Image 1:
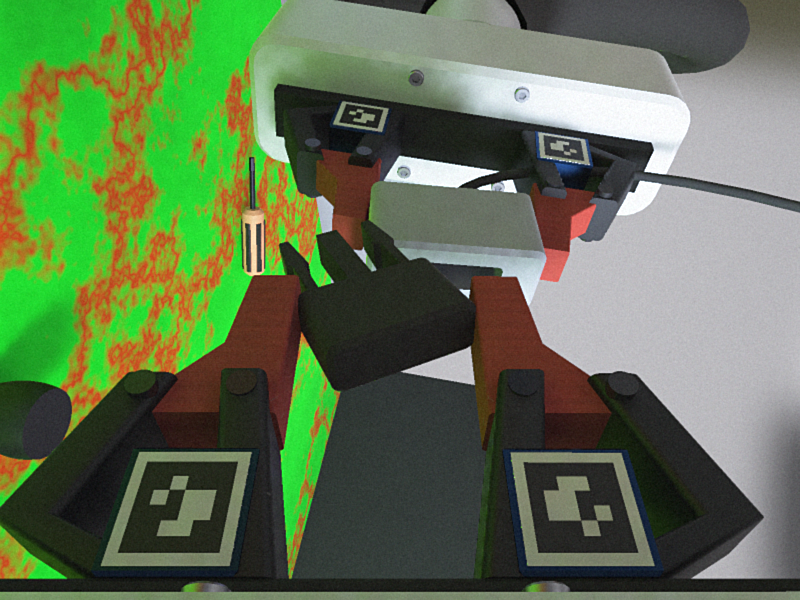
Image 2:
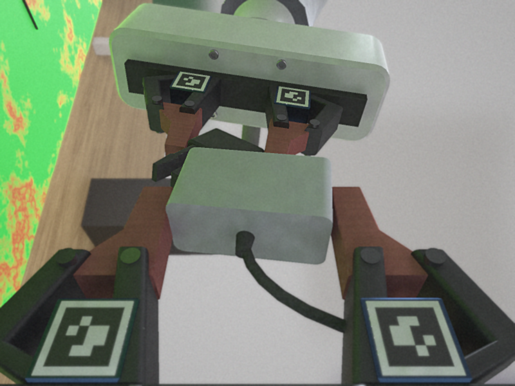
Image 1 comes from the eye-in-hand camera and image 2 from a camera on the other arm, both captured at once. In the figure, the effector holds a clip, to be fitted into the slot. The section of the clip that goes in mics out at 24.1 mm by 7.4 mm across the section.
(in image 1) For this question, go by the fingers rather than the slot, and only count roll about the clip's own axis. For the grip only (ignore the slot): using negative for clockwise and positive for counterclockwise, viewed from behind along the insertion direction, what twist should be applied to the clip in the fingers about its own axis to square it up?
-5.4°

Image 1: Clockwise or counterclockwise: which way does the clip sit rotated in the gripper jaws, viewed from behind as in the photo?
Counterclockwise

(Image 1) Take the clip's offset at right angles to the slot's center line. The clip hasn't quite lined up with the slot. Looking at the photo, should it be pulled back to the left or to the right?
It should be pulled back to the right.

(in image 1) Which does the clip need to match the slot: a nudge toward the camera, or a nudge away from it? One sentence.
It needs a nudge away from the camera.

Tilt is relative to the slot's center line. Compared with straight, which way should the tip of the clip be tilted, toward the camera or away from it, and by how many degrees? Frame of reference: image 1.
Toward the camera, 14.1°

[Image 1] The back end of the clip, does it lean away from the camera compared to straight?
No

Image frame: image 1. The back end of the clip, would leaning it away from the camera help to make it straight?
Yes

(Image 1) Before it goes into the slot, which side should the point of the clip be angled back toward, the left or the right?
It should be angled back toward the right.

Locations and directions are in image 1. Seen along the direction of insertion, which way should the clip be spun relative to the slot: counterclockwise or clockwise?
It should be spun clockwise.

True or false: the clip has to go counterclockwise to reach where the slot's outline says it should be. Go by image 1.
False.

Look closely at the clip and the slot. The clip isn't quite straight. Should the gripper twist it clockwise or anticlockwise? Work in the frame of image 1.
clockwise
